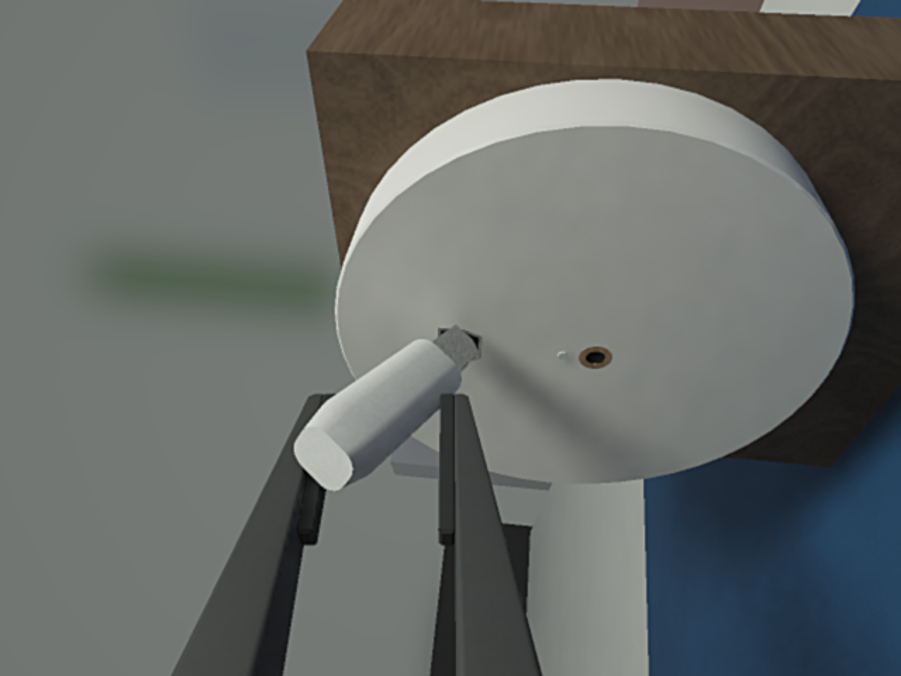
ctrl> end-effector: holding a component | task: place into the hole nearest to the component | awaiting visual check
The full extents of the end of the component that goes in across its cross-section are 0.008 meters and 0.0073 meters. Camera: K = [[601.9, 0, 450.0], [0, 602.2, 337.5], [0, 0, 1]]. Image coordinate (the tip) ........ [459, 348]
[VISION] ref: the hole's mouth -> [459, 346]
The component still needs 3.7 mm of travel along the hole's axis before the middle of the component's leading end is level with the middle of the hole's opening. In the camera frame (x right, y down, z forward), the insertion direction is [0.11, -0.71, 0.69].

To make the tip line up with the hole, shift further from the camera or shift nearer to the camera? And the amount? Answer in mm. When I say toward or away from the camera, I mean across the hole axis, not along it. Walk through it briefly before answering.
Tip at [459, 348], hole at [459, 346]
Gap along the axis ≈ 3.7 mm
Pushed straight in, it lands at [461, 335]
Its miss has a component of 10.3 px nearer to the camera
Scale that way ≈ 3.26 px/mm
Offset = 10.3 / 3.26 = 3.2 mm
So: 3.2 mm further
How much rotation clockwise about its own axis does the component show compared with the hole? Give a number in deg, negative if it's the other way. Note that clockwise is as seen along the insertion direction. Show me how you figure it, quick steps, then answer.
Across its tip, its midline runs from [446, 336] to [472, 360]
Matched to the hole, that would run from [443, 343] to [475, 353]
So it's rolled about 29° clockwise
So: 29
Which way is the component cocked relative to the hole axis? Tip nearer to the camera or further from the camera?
Further
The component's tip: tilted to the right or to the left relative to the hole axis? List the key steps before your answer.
Tip at [459, 348]
30 mm back along its center line: [379, 413]
If it were straight, that would be at [441, 475]
The difference has a component of 68.7 px to the left
At about 5.94 px/mm, that's 68.7 / 5.94 = 11.6 mm
Its tail end leans asin(11.6 / 30) = 23° that way, so its tip points to the right
So: Right
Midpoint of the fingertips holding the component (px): [389, 400]
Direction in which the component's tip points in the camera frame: [0.45, -0.34, 0.82]
